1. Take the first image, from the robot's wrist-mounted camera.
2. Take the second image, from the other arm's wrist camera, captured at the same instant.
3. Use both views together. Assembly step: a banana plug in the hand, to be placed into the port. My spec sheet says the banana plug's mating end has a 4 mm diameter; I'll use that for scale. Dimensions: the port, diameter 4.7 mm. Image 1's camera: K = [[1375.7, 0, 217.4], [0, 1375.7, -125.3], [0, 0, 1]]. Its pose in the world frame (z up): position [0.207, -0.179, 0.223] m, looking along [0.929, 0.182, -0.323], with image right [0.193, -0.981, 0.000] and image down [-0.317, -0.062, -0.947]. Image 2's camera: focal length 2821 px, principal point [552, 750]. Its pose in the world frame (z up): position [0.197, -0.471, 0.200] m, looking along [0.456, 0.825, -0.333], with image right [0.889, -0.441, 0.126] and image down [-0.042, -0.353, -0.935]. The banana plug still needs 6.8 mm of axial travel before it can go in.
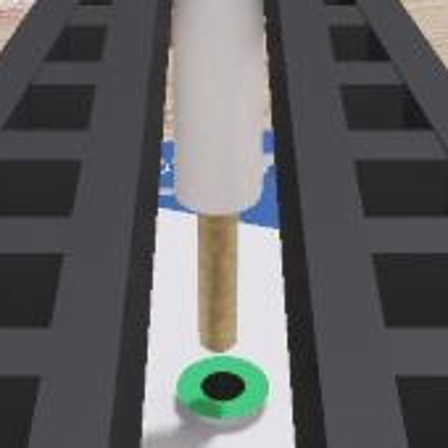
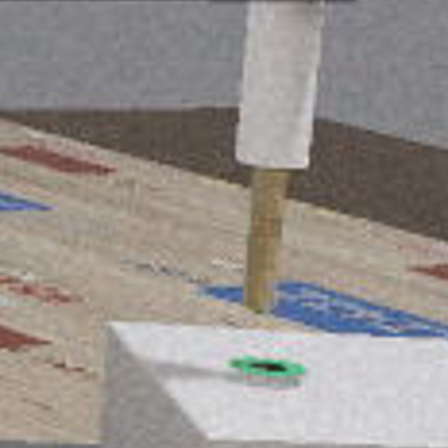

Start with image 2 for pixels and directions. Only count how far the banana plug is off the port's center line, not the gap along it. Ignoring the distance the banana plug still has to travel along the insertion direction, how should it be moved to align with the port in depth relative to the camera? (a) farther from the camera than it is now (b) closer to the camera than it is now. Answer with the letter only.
a
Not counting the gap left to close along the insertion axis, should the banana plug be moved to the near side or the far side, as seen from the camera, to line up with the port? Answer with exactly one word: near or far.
far
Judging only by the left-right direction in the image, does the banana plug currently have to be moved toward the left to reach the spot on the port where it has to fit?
No
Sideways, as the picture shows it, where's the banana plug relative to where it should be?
Too far left
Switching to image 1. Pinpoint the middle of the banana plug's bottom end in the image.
[217, 344]
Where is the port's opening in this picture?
[223, 386]
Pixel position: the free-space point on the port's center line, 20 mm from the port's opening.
[223, 221]
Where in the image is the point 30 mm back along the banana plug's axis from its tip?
[217, 80]
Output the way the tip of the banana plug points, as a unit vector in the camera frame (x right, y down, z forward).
[0.00, 0.95, 0.32]
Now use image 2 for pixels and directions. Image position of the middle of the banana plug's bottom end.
[257, 311]
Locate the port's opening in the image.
[268, 366]
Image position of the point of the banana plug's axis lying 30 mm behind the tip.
[281, 60]
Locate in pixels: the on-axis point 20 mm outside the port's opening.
[284, 203]
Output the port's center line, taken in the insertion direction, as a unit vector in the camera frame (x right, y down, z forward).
[-0.13, 0.93, 0.33]
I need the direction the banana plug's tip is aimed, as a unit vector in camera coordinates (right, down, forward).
[-0.13, 0.93, 0.33]
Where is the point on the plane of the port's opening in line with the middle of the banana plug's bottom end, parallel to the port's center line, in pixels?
[252, 366]
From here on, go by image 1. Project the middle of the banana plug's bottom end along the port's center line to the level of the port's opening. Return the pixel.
[217, 399]
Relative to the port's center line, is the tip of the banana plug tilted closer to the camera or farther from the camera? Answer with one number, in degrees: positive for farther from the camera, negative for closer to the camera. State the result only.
0
